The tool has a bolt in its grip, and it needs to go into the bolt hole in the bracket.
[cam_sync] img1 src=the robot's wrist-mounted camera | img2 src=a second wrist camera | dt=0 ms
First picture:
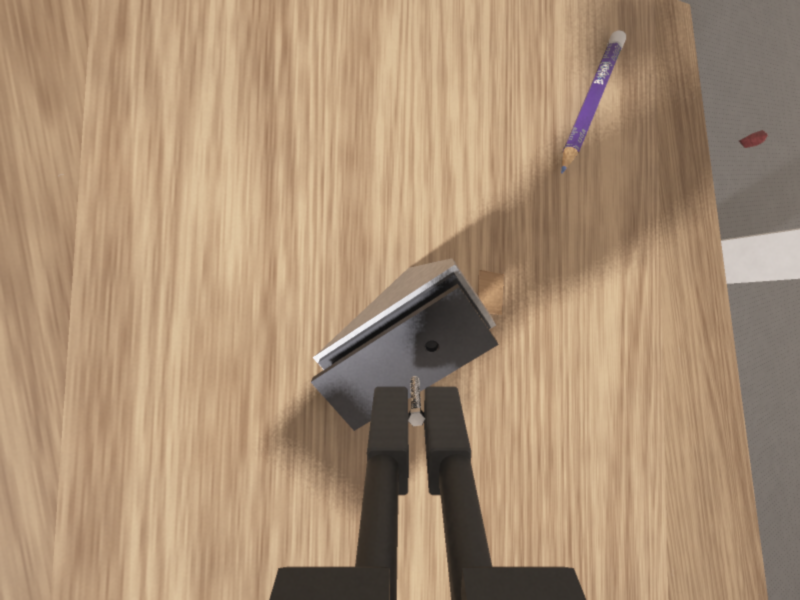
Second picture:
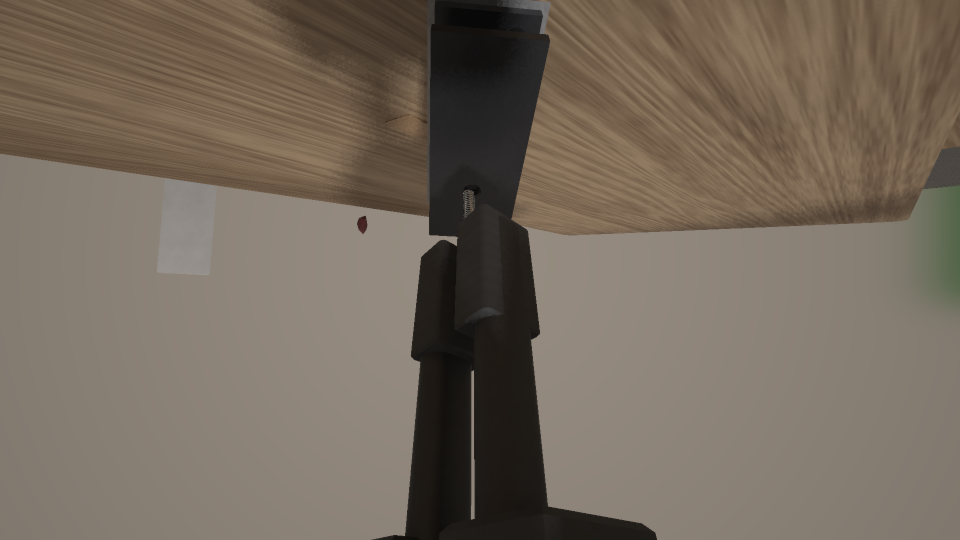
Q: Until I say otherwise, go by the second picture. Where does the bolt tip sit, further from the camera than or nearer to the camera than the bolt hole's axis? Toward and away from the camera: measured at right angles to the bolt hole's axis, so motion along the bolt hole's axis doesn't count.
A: Nearer
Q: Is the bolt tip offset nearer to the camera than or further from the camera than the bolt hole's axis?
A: Nearer
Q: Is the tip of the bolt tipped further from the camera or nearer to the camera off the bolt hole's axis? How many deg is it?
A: 1° nearer
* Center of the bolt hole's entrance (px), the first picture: [431, 347]
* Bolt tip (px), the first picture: [414, 379]
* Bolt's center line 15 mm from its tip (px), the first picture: [415, 404]
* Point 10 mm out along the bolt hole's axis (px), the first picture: [433, 361]
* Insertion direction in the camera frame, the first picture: [0.00, -0.35, 0.94]
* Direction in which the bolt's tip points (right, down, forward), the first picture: [0.00, -0.33, 0.94]
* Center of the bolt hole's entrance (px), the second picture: [472, 191]
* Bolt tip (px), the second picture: [468, 193]
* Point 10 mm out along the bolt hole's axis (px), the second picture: [472, 215]
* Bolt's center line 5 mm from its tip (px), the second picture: [468, 206]
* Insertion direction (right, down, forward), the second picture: [0.00, -0.76, 0.64]
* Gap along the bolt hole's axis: 11 mm
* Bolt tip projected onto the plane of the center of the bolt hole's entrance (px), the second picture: [468, 167]
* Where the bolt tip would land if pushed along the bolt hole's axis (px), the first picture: [414, 363]
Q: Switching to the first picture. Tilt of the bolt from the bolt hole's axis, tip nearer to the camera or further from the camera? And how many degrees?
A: 1° further
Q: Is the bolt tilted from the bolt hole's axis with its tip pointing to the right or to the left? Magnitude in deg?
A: 0°
